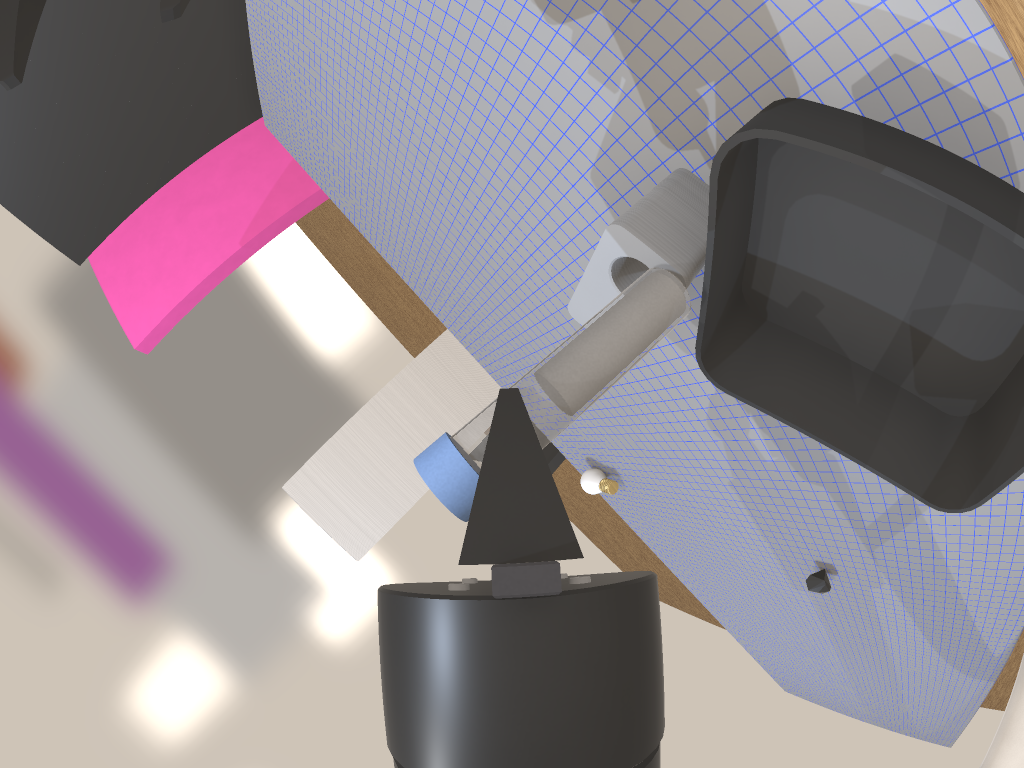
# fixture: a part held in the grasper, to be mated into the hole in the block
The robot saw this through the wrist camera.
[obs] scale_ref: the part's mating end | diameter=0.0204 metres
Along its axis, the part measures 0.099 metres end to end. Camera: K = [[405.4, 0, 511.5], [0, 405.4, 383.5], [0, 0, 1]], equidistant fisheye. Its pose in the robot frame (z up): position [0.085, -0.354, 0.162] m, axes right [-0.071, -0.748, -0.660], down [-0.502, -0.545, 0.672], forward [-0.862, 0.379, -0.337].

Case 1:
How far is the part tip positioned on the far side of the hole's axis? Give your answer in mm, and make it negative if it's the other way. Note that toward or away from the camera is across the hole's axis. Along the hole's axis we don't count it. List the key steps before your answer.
Tip at [669, 290], hole at [633, 282]
Gap along the axis ≈ 3.4 mm
Pushed straight in, it lands at [673, 285]
Its miss has a component of 24.1 px nearer to the camera
Scale that way ≈ 1.87 px/mm
Offset = 24.1 / 1.87 = 12.9 mm
Answer: -12.9
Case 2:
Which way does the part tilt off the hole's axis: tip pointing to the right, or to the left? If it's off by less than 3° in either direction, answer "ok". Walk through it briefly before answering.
Tip at [669, 290]
50 mm back along its center line: [564, 384]
If it were straight, that would be at [586, 390]
The difference has a component of 19.3 px to the left
At about 3.42 px/mm, that's 19.3 / 3.42 = 5.6 mm
Its tail end leans asin(5.6 / 50) = 6° that way, so its tip points to the right
Answer: Right
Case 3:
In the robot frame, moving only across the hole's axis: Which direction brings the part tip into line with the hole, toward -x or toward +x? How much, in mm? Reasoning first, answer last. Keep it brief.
Move to the right ≈ -11.7 mm, along [-0.31, -0.95, 0.00]
Move further from the camera ≈ 12.9 mm, along [-0.95, 0.31, 0.00]
x: -11.7 × -0.31 + 12.9 × -0.95 = -8.6 mm
Answer: -x, 8.6 mm
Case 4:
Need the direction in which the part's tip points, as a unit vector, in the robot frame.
[0.16, -0.17, -0.97]
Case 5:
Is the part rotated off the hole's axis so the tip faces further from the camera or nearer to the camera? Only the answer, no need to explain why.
Nearer
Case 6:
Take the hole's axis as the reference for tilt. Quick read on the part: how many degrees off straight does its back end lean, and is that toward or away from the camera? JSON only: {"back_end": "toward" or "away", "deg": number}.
{"back_end": "away", "deg": 12}
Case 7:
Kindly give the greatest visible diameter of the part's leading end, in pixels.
53 px
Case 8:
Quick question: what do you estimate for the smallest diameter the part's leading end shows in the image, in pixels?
28 px
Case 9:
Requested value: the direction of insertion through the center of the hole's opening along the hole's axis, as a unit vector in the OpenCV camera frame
[0.66, -0.67, 0.34]
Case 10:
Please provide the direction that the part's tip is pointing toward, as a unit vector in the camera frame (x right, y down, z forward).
[0.76, -0.64, 0.13]
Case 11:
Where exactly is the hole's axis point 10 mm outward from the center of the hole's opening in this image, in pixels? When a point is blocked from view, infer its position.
[619, 297]
